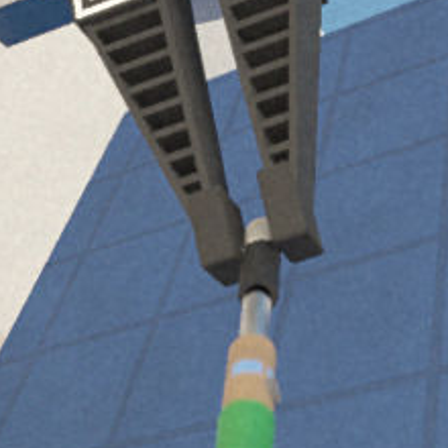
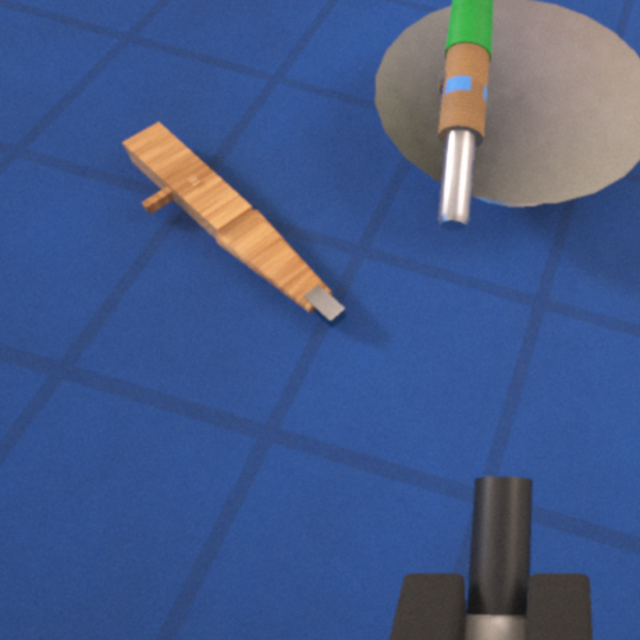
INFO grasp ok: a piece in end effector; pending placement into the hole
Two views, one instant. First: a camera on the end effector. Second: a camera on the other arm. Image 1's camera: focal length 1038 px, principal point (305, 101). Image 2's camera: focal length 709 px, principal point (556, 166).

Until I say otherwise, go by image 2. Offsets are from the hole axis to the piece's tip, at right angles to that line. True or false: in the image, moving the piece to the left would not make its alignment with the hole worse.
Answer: False

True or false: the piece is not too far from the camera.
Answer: True
